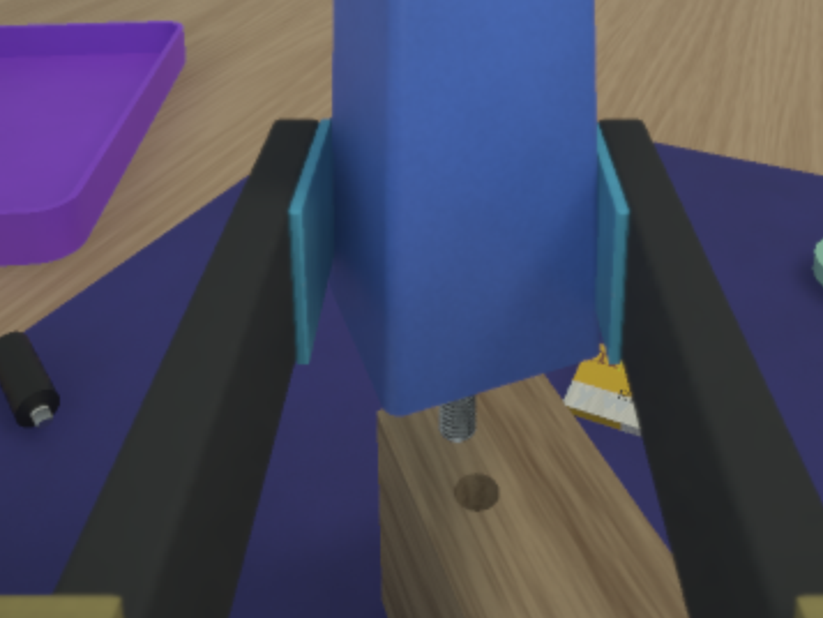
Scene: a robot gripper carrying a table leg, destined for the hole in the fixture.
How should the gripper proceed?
Move the table leg 3.0 mm right and 4.3 mm towards the camera. Then slide it straight in.
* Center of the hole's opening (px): (476, 491)
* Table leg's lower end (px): (457, 428)
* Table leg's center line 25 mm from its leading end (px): (457, 289)
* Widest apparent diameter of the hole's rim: 45 px
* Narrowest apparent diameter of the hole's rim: 38 px
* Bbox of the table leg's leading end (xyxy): [439, 414, 476, 443]
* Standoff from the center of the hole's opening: 7.6 mm
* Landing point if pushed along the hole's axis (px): (457, 468)
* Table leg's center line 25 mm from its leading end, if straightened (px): (457, 289)
